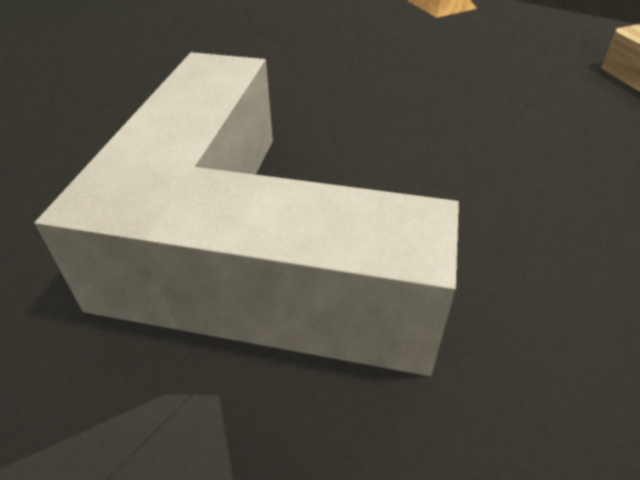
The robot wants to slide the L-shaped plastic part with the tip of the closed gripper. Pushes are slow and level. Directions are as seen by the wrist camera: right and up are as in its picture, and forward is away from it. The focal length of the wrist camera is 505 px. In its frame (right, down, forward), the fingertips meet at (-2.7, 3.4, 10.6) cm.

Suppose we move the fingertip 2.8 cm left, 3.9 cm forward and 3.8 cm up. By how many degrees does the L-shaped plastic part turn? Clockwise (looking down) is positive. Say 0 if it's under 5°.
20
